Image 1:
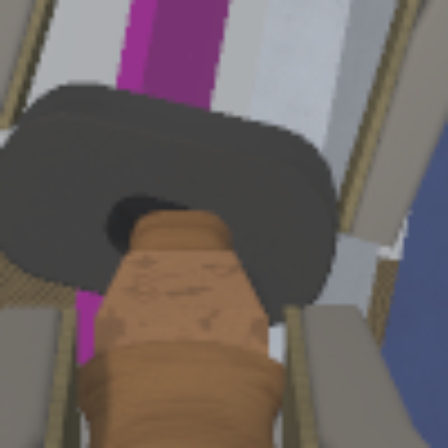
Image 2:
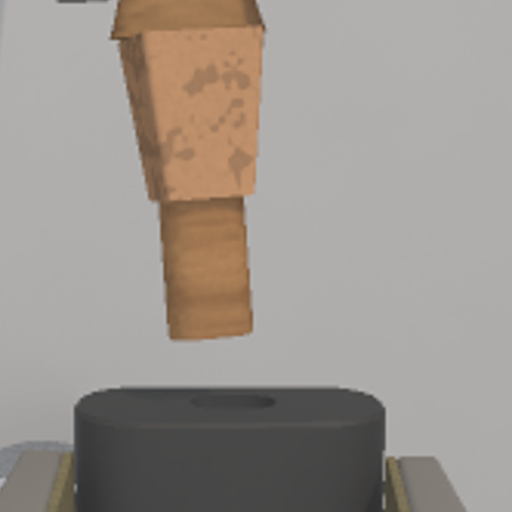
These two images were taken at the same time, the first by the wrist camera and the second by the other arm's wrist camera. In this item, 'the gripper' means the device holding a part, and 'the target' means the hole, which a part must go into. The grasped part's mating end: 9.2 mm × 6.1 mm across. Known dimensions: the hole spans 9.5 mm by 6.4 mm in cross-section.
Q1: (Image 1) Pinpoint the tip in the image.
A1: (180, 240)
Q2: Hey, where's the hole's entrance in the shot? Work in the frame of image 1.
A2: (155, 231)
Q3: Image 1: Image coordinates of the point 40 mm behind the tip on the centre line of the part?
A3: (181, 429)
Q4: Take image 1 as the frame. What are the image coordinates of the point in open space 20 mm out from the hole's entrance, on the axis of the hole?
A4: (139, 289)
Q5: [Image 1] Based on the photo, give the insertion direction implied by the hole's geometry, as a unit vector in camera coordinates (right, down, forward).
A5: [0.09, -0.06, 0.99]
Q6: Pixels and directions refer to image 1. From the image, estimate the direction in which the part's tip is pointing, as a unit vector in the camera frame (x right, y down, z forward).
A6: [0.03, -0.16, 0.99]
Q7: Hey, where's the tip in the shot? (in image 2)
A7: (211, 335)
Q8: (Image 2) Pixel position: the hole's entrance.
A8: (232, 401)
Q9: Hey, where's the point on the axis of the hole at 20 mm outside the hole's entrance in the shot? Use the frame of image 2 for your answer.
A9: (234, 220)
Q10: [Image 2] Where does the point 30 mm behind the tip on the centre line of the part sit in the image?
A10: (190, 55)
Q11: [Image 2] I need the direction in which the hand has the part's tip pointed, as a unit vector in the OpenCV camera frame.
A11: [0.07, 1.00, -0.03]
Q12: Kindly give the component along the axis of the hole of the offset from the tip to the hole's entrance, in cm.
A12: 0.77 cm
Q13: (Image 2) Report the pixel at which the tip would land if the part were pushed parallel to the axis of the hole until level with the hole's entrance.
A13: (210, 405)
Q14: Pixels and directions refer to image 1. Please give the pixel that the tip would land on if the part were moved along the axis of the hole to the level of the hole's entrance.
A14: (185, 219)
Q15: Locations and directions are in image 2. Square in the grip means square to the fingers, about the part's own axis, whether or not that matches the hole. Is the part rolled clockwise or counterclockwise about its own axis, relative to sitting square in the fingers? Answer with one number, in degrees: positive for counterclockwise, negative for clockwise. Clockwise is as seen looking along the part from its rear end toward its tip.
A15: 0
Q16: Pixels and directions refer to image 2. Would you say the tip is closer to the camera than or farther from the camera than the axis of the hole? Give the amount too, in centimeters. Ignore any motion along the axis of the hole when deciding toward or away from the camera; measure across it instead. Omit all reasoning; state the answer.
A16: Closer, 0.19 cm
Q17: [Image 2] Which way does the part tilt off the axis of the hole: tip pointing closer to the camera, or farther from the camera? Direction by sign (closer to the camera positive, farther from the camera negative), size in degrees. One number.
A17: 5
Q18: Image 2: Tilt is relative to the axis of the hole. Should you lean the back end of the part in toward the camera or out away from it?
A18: toward
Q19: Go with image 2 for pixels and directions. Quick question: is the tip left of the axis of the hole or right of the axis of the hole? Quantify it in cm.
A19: Left, 0.24 cm
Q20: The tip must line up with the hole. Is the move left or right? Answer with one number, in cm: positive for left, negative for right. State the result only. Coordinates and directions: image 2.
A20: -0.24
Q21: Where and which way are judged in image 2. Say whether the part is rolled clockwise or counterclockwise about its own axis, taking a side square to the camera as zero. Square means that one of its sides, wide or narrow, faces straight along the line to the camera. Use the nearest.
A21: Counterclockwise
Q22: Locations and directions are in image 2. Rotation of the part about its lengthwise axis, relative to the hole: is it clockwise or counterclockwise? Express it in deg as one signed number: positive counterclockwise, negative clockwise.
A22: 13
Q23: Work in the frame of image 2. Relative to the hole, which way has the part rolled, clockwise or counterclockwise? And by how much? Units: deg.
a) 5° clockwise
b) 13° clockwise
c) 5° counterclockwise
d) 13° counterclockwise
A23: d
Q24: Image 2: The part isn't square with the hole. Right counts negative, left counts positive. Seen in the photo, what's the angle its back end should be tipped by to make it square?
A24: -5°
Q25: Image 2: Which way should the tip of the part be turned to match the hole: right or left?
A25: Left
